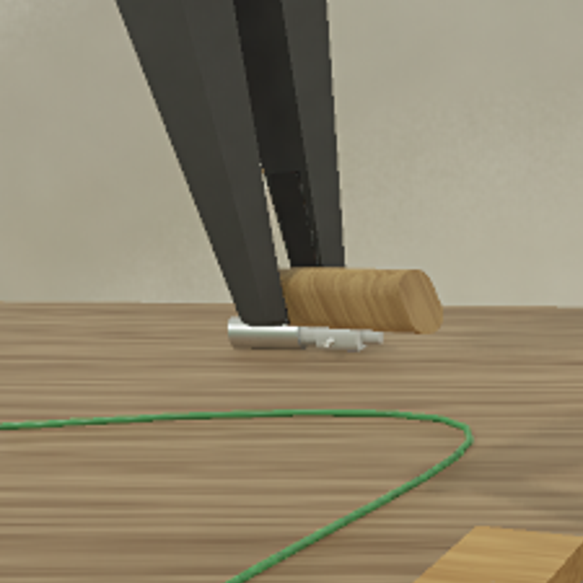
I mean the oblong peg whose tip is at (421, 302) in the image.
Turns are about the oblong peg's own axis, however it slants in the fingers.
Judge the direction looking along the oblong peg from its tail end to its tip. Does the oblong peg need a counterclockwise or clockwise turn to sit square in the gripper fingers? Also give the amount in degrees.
Counterclockwise, 15°
